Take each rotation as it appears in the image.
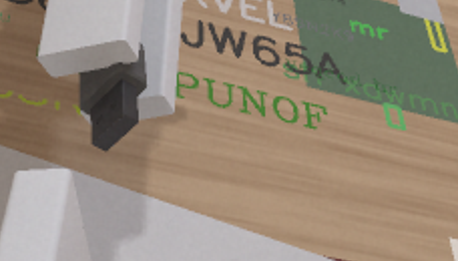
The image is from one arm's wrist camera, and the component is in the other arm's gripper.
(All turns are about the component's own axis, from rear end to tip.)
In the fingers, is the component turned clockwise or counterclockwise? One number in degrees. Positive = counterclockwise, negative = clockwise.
27
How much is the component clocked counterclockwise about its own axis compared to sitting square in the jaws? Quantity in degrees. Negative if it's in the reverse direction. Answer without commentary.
27
